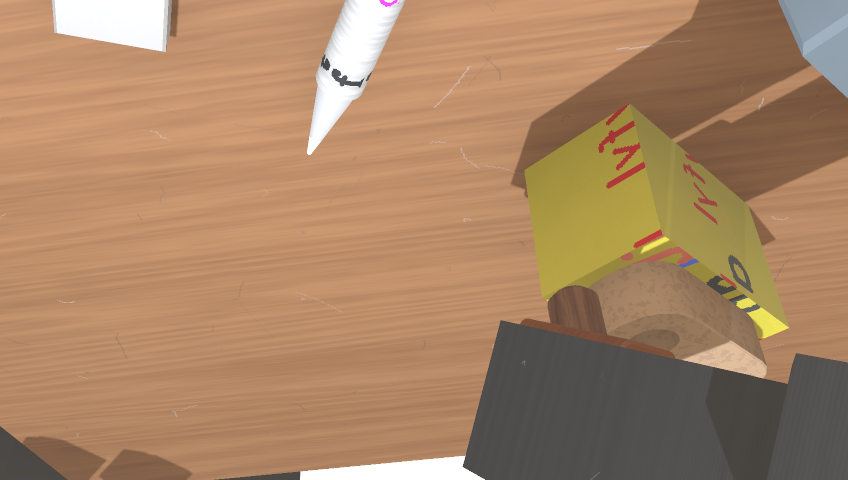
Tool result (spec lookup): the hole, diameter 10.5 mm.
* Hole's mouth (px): (653, 342)
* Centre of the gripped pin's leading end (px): (571, 295)
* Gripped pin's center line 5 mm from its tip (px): (576, 318)
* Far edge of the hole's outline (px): (654, 355)
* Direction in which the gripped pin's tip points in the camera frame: [-0.06, -0.77, 0.64]
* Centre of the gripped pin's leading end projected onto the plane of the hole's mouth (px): (570, 287)
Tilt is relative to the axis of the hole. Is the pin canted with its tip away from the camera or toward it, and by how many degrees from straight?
Tip away from the camera, 2°
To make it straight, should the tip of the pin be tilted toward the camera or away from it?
The tip should be tilted 2° toward the camera.
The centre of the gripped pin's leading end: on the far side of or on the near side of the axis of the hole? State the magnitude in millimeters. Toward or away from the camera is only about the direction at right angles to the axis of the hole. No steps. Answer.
25.4 mm to the near side
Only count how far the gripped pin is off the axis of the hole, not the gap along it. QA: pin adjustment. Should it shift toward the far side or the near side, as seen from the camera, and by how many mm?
Far side, 25.4 mm
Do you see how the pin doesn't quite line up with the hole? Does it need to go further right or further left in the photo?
It needs to go further right.
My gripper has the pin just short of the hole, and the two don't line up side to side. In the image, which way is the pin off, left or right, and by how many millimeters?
Left, 13.2 mm
